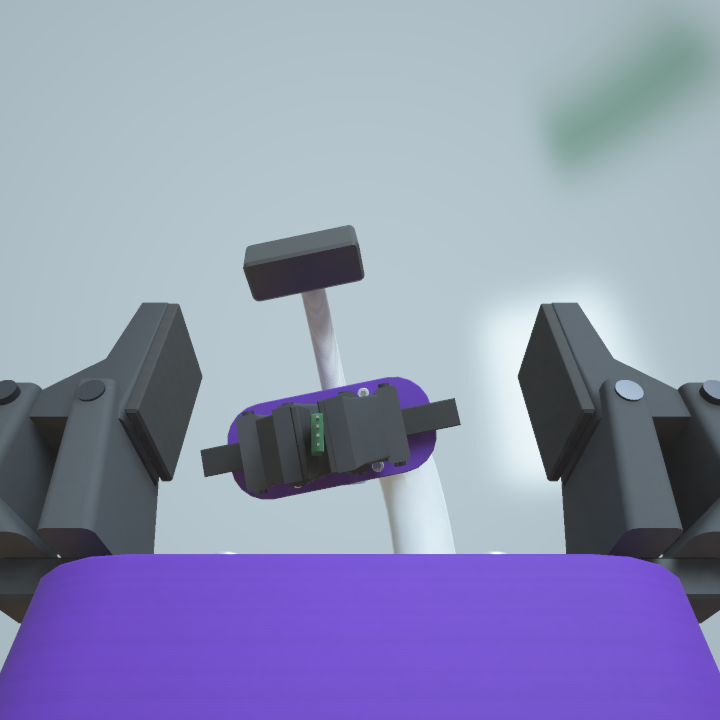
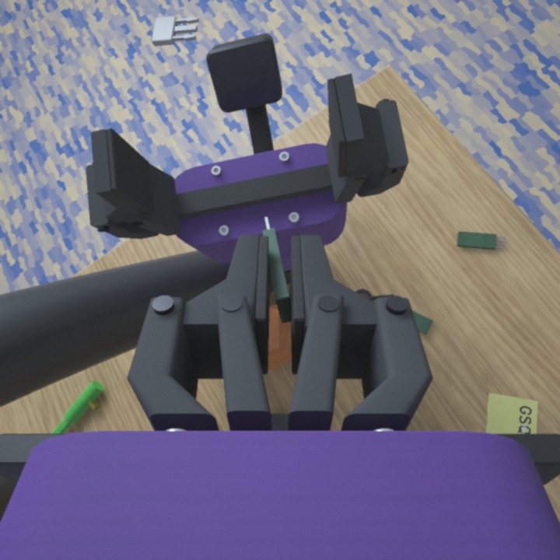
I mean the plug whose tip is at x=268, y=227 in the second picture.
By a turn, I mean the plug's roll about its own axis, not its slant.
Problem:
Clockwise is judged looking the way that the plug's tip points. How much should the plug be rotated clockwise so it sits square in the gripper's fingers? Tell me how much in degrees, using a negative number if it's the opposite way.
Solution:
9
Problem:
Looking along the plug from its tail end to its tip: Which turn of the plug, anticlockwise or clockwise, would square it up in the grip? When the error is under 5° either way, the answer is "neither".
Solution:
Clockwise
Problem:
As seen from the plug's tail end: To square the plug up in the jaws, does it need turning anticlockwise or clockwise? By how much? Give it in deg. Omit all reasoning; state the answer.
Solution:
Clockwise, 9°
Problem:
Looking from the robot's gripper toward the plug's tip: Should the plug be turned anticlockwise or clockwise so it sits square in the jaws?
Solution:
Clockwise
